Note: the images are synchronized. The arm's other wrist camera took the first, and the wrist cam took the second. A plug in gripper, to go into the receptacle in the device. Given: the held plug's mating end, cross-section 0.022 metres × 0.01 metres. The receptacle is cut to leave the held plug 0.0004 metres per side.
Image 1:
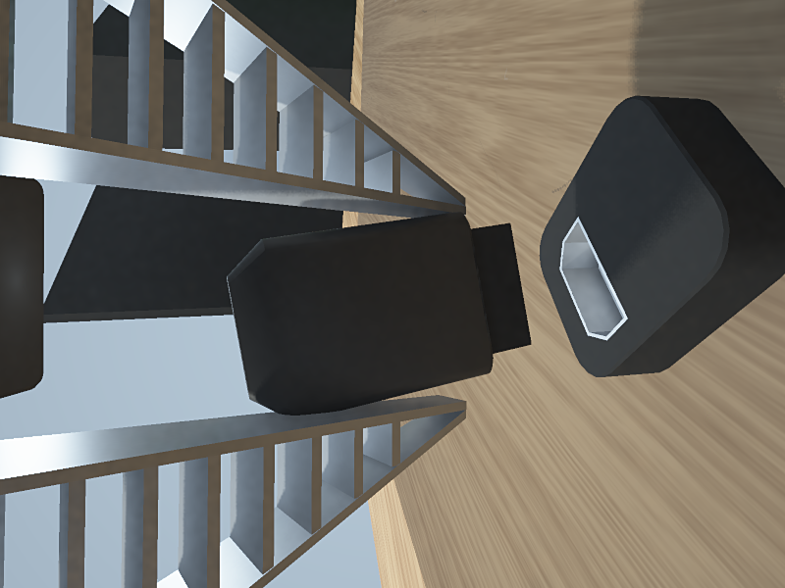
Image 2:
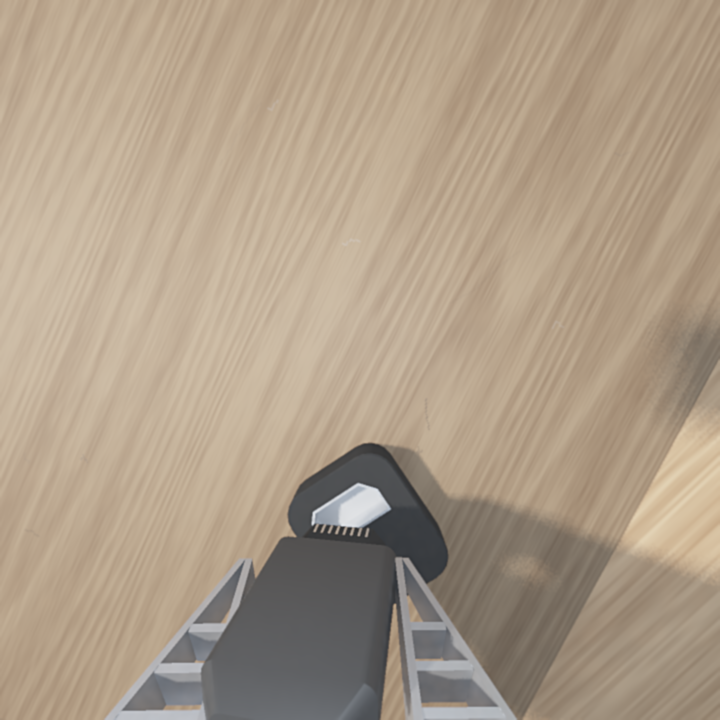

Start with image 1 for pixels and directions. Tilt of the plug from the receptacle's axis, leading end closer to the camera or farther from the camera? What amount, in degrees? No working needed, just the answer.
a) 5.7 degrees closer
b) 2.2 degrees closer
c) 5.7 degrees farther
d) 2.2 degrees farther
c
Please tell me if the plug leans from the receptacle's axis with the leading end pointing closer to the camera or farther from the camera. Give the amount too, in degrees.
Farther, 5.7 degrees
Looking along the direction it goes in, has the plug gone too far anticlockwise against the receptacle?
No
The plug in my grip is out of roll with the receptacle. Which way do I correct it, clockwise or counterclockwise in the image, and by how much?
Counterclockwise, by 34.1°.
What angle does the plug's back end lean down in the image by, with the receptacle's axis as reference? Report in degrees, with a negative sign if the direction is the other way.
7.9
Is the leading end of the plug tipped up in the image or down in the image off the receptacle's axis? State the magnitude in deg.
Up, 7.9 degrees
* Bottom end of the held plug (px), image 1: [507, 285]
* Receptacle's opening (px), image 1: [586, 283]
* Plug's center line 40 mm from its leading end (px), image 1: [294, 326]
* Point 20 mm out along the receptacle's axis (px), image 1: [490, 286]
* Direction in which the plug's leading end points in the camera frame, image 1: [0.94, -0.17, 0.31]
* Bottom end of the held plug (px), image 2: [343, 543]
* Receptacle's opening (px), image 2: [346, 514]
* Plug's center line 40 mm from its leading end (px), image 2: [292, 689]
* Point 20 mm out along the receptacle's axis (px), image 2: [341, 549]
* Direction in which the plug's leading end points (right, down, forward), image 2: [0.17, -0.16, 0.97]
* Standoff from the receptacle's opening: 17 mm
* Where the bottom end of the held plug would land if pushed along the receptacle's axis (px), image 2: [347, 514]
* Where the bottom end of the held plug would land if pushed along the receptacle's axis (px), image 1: [587, 282]
